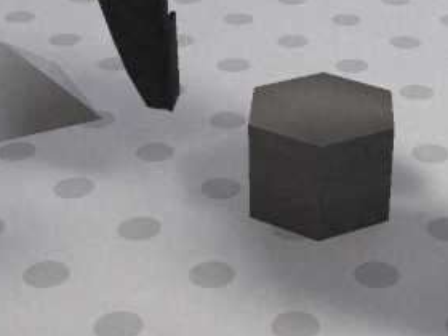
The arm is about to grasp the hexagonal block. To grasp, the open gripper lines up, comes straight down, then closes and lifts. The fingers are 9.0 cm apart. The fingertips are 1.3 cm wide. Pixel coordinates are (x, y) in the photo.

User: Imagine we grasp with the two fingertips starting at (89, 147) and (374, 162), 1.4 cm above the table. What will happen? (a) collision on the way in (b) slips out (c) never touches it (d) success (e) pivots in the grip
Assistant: a
